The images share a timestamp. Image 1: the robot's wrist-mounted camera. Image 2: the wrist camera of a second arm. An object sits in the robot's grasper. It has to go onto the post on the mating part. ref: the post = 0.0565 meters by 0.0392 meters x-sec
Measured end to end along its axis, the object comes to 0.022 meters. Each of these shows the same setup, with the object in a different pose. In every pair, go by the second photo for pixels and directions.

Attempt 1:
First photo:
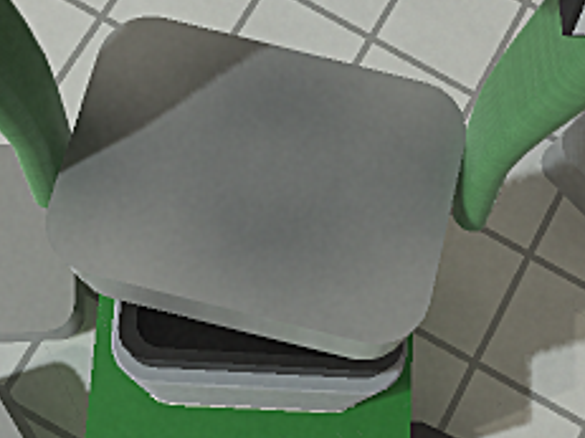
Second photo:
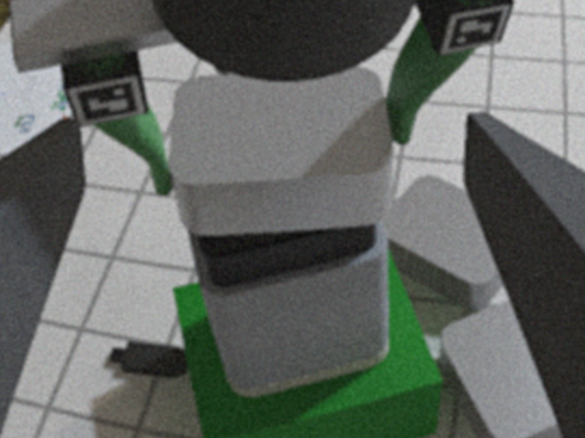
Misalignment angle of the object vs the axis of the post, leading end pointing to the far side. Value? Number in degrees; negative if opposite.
0
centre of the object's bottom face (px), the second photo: (283, 174)
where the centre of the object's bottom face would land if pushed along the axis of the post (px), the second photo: (288, 209)

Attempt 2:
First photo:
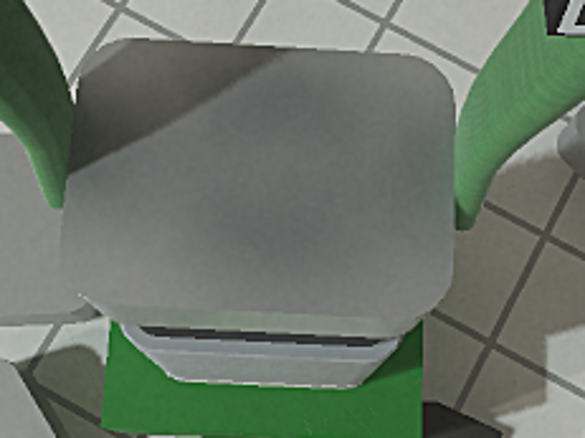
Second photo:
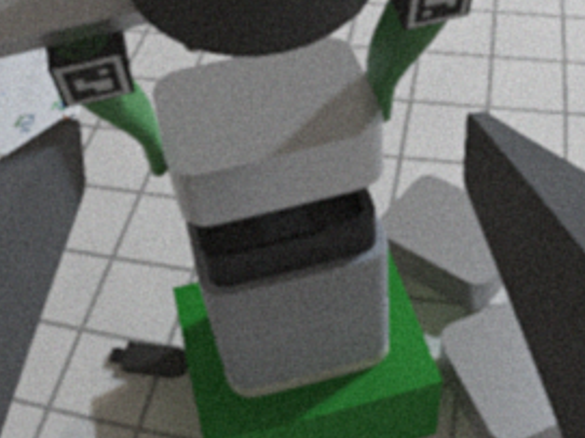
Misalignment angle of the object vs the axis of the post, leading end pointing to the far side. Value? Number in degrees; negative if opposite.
0
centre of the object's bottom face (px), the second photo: (271, 154)
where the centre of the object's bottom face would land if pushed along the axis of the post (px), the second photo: (278, 194)

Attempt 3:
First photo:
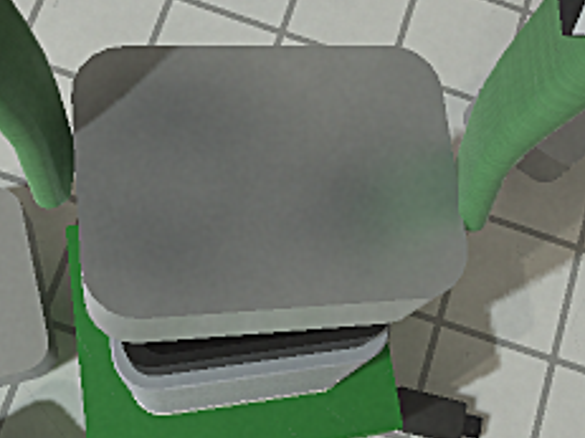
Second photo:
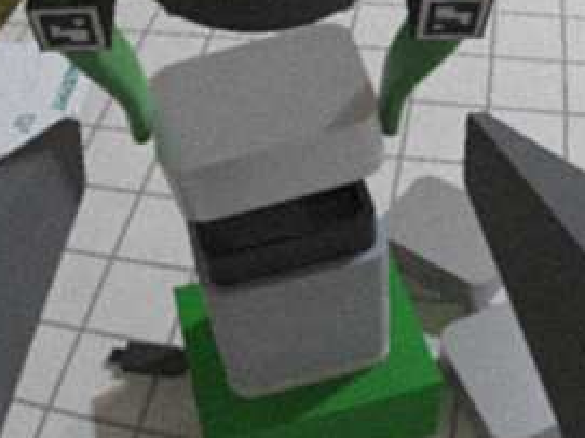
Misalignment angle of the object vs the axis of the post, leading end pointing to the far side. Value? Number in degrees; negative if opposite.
1
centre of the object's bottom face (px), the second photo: (272, 144)
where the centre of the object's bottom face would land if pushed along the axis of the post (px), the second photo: (281, 200)

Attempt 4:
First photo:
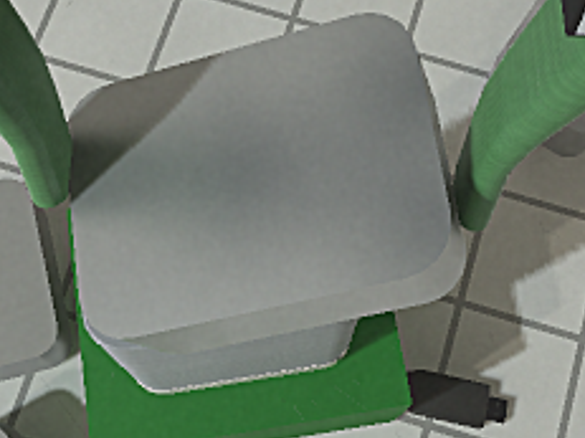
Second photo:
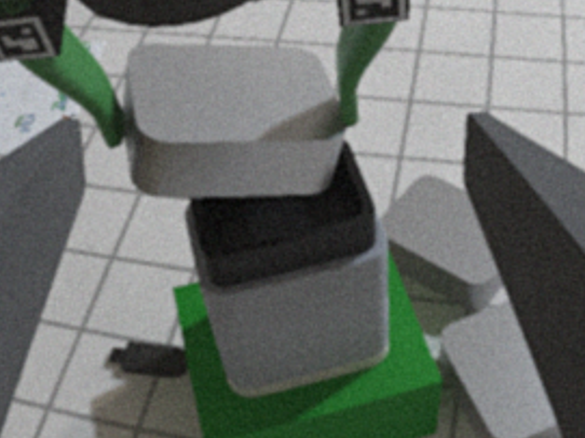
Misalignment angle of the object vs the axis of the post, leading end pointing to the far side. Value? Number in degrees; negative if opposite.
-1
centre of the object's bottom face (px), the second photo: (224, 144)
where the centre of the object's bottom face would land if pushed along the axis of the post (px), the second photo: (232, 184)
